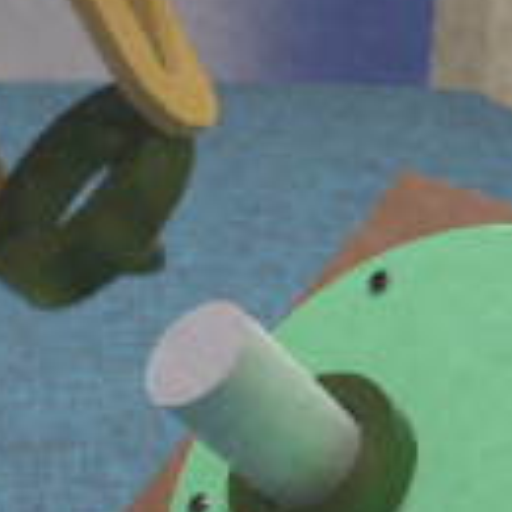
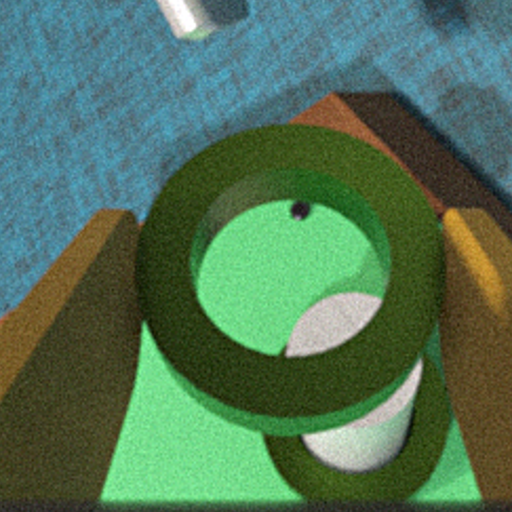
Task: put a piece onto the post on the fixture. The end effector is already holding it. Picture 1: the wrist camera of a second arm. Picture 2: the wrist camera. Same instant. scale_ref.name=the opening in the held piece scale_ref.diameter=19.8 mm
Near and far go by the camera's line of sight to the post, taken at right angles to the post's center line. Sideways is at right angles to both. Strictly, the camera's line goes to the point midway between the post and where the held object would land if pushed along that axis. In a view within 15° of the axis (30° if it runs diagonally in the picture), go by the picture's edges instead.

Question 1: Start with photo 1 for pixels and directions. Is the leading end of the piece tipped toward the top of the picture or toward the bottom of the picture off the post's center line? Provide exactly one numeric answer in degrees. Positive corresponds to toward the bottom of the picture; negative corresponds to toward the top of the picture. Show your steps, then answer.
Leading end at [105, 211]
10 mm back along its center line: [50, 165]
If it were straight, that would be at [53, 162]
The difference has a component of 4.4 px toward the bottom of the picture
At about 8.09 px/mm, that's 4.4 / 8.09 = 0.5 mm
Its rear end leans asin(0.5 / 10) = 3° that way, so its leading end points toward the top of the picture
So: -3

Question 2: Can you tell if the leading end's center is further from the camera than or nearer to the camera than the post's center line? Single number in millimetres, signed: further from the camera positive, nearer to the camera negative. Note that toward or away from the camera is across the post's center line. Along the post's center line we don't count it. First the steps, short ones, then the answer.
Photo 1: leading end at [105, 211], post at [194, 352]
Photo 2: leading end at [290, 284], post at [353, 357]
Let g be the gap along the axis, d the offset away from photo 1's camera, and s the offset downward in photo 1
s ≈ -5.7 mm
In photo 1 it looks 20.5 mm out along the axis: 0.82 g + 0.57 d + 0.01 s = 20.5
In photo 2 it looks 7.4 mm out along the axis: 0.28 g - 0.81 d + 0.52 s = 7.4
Solving: g = 27.4 mm, d = -3.3 mm
So: -3.3
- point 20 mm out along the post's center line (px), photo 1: [103, 268]
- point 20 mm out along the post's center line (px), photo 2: [353, 306]
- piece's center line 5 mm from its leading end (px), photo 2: [290, 266]
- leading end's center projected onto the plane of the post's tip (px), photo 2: [303, 358]
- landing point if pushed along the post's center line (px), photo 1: [232, 331]
